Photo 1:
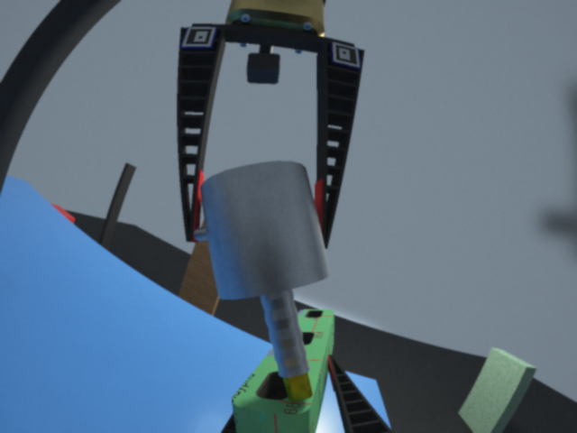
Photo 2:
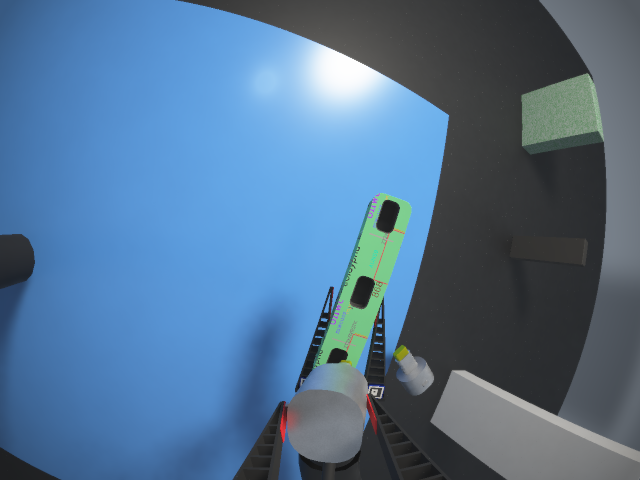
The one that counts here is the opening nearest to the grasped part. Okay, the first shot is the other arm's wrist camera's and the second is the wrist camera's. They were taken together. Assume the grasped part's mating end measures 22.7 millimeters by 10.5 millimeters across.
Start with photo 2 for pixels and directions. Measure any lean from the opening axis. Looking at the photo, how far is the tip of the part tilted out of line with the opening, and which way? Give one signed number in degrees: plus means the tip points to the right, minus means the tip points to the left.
10°

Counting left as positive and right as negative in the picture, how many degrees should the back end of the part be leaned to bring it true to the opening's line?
-10°

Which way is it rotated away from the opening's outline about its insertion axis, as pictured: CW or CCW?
CCW

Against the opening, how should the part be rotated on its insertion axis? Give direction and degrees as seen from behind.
Clockwise 19°

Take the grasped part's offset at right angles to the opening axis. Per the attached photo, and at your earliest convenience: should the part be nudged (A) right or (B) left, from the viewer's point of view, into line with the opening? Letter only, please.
B

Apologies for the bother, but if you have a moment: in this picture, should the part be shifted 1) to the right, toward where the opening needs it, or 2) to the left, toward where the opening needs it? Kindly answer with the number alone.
2

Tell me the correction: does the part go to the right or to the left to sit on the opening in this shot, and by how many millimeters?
To the left, 8.4 millimeters

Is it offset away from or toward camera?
Away

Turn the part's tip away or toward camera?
toward

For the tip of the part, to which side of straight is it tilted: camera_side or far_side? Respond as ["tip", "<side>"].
["tip", "far_side"]

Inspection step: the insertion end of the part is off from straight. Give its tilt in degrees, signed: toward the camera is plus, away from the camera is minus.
-4°

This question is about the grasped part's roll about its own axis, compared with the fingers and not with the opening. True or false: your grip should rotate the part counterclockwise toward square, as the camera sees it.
True

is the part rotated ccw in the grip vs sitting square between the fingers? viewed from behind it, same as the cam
no
